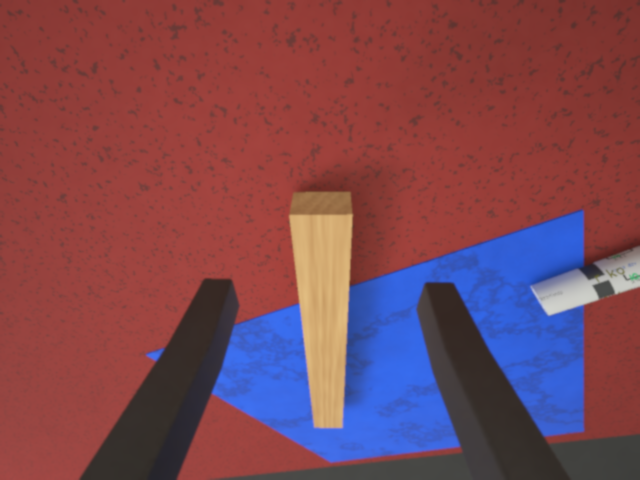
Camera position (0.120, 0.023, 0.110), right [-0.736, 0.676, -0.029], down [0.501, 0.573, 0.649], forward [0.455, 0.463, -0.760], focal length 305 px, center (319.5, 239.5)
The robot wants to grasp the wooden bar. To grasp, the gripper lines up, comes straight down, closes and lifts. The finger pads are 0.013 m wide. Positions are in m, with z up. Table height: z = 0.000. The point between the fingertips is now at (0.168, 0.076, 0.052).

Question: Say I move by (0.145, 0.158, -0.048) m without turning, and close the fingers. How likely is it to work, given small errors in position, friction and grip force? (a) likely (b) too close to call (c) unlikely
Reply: a

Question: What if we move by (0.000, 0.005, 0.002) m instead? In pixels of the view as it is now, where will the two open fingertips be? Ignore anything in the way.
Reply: (248, 307) and (430, 311)

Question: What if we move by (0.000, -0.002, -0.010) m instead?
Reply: (239, 267) and (410, 270)
